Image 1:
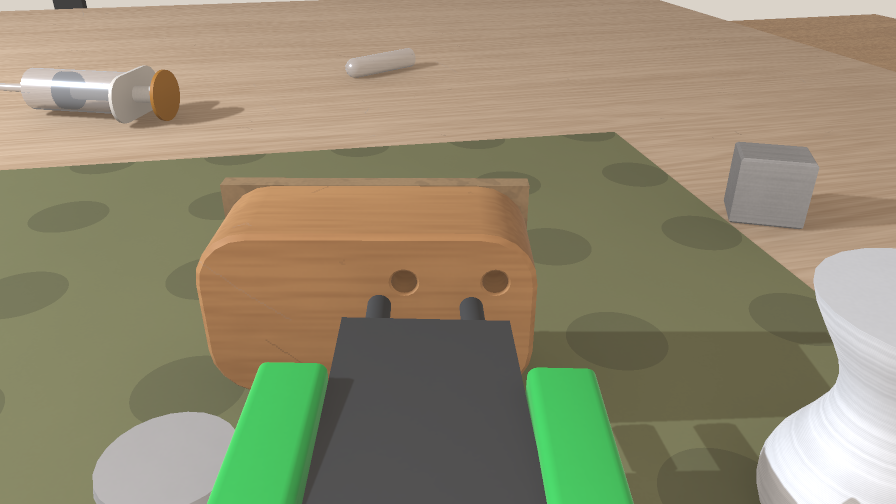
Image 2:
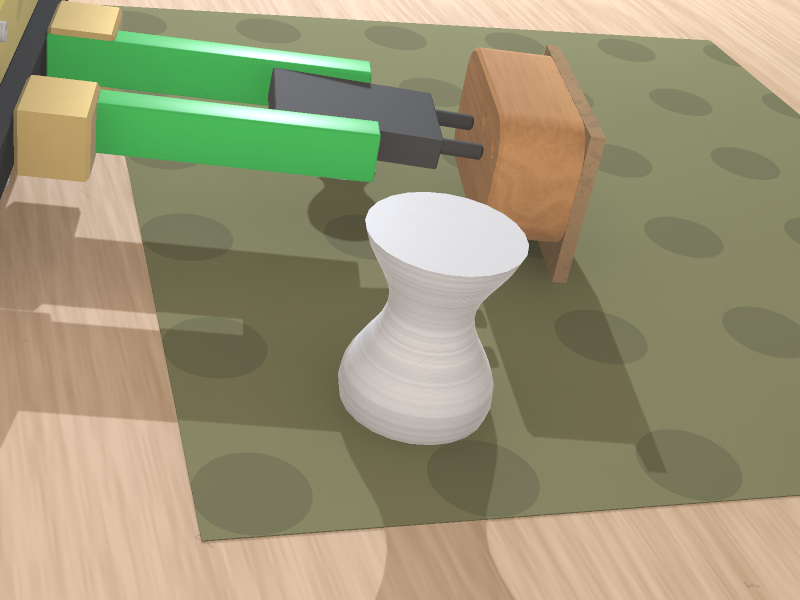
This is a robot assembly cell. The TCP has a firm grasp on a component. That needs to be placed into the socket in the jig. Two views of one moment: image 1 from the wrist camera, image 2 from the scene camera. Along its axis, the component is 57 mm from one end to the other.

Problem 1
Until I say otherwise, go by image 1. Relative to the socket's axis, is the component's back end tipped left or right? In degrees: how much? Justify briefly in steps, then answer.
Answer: Tip at (425, 304)
30 mm back along its center line: (425, 405)
If it were straight, that would be at (419, 415)
The difference has a component of 5.5 px right
At about 6.84 px/mm, that's 5.5 / 6.84 = 0.8 mm
Its back end leans asin(0.8 / 30) = 2° that way, so its tip points left
Answer: 2 degrees right
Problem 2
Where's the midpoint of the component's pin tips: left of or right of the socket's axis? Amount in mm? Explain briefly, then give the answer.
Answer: Tip at (425, 304), socket at (449, 282)
Gap along the axis ≈ 2.0 mm
Pushed straight in, it lands at (425, 298)
Its miss has a component of 23.6 px left
Scale that way ≈ 5.38 px/mm
Offset = 23.6 / 5.38 = 4.4 mm
Answer: 4.4 mm left
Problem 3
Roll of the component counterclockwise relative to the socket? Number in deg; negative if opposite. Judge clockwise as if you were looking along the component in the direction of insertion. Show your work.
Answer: Across its tip, its midline runs from (368, 303) to (482, 306)
Matched to the socket, that would run from (368, 305) to (482, 304)
So it's rolled about 2° clockwise
Answer: -2
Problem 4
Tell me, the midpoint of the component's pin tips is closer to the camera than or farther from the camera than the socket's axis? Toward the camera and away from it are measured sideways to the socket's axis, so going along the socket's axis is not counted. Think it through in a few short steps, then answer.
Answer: Image 1: tip at (425, 304), socket at (449, 282)
Image 2: tip at (476, 137), socket at (488, 133)
Let g be the gap along the axis, d the offset away from image 1's camera, and s the offset to the right in image 1
s ≈ -4.4 mm
In image 1 it looks 4.0 mm out along the axis: 0.51 g + 0.86 d + 0.03 s = 4.0
In image 2 it looks 3.1 mm out along the axis: 0.98 g + 0.09 d - 0.19 s = 3.1
Solving: g = 2.0 mm, d = 3.6 mm
Answer: farther
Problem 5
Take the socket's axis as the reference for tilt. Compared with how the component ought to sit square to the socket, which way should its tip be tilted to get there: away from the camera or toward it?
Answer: Toward it
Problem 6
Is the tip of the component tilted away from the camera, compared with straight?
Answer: Yes
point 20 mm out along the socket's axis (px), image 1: (450, 347)
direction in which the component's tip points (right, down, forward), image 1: [-0.03, -0.42, 0.91]
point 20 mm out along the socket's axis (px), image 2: (416, 125)
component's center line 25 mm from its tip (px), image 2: (388, 123)
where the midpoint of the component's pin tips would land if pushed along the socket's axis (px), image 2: (484, 138)
